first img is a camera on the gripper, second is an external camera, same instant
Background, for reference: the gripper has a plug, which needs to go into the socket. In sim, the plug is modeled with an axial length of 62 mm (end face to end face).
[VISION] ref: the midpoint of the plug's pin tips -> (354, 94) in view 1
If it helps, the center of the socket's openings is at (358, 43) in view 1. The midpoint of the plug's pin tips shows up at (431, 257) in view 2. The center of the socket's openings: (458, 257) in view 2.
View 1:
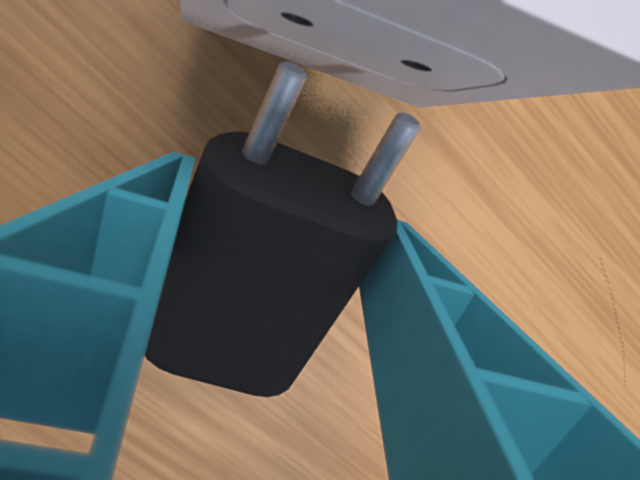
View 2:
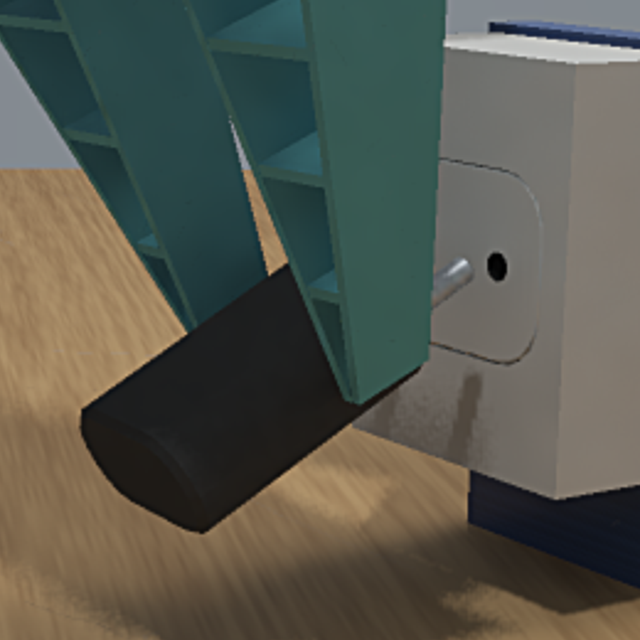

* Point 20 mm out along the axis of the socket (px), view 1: (317, 175)
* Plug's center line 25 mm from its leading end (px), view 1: (287, 220)
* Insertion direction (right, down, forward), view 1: [0.30, -0.95, -0.13]
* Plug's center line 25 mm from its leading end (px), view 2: (316, 341)
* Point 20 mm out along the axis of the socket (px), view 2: (363, 266)
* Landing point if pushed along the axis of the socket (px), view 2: (464, 254)
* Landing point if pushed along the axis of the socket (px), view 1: (369, 46)
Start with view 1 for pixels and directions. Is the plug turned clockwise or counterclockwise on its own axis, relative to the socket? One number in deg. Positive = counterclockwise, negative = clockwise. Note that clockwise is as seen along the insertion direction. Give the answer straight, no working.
1.0
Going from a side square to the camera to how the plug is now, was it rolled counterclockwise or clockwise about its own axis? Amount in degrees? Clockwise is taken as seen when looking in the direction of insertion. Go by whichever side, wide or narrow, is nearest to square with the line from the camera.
14.5° clockwise
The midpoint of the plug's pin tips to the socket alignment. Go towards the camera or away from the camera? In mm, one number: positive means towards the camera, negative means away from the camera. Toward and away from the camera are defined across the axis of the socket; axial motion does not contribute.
0
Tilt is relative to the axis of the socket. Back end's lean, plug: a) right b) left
b
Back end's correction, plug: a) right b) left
a
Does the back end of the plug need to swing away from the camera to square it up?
No
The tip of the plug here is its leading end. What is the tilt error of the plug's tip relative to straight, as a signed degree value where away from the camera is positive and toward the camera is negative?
-27.6°
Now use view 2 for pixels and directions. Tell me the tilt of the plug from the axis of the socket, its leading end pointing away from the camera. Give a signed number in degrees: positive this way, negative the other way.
-10.7
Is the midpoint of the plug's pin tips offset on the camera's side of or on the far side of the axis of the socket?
Camera's side
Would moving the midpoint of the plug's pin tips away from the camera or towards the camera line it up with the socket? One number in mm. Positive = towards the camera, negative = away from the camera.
-2
